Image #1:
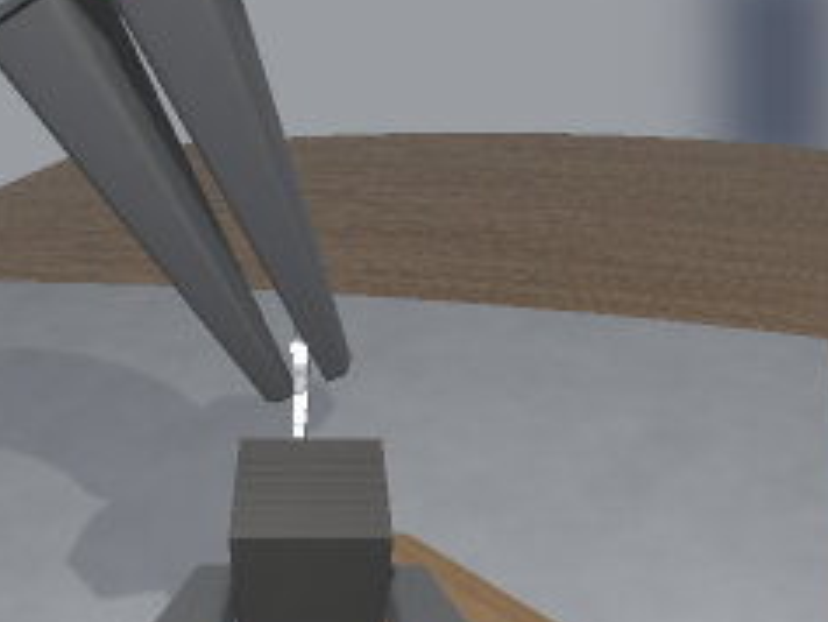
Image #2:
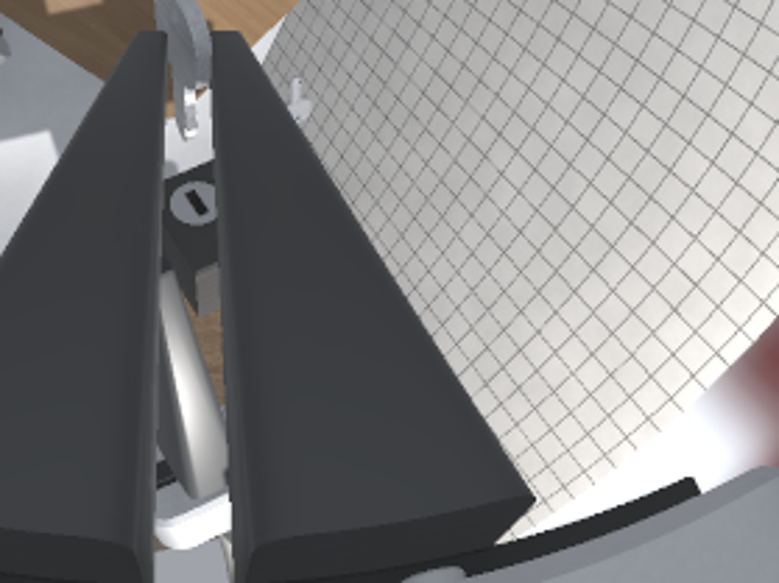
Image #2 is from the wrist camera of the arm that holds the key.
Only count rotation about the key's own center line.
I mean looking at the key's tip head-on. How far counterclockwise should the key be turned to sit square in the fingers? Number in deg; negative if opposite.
+25

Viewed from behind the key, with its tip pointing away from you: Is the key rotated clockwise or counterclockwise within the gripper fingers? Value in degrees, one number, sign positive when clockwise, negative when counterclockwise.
-25

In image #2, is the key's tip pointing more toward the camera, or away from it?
Away
